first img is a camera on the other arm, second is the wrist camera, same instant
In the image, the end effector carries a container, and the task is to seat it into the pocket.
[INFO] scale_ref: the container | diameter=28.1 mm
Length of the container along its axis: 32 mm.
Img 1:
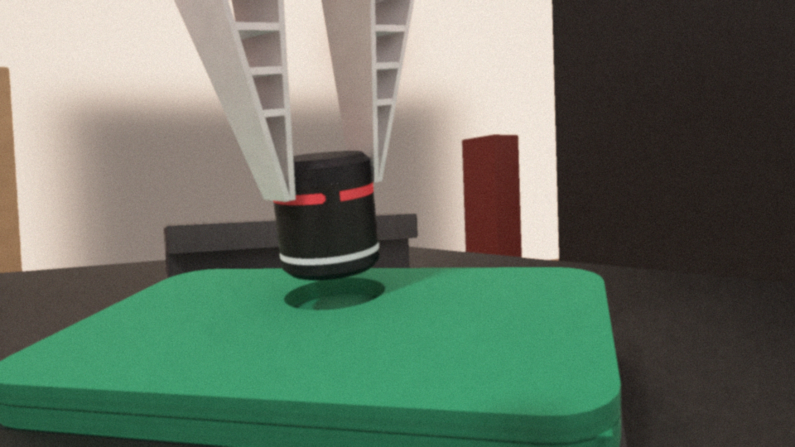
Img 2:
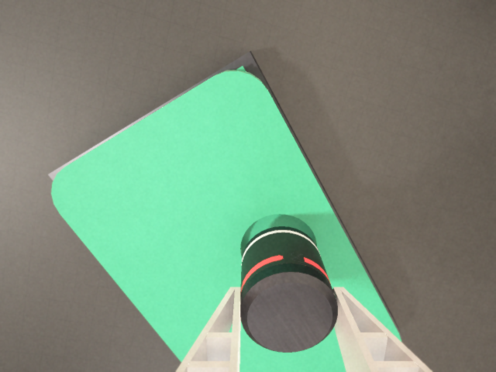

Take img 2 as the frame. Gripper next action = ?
It's lined up and straight, so guide it straight in.
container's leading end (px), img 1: (331, 268)
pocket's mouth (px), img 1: (334, 292)
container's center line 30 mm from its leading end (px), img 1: (320, 164)
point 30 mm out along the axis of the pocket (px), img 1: (324, 190)
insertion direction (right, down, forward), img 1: [0.08, 0.98, 0.20]
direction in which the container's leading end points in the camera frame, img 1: [0.09, 0.98, 0.20]
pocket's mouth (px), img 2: (278, 248)
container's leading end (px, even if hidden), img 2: (280, 258)
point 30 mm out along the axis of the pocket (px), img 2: (286, 298)
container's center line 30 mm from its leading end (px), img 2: (288, 313)
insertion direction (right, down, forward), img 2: [0.00, -0.34, 0.94]
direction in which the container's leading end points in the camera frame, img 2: [0.00, -0.34, 0.94]
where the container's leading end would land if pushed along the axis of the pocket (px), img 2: (278, 248)
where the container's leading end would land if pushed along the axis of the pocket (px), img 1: (334, 292)
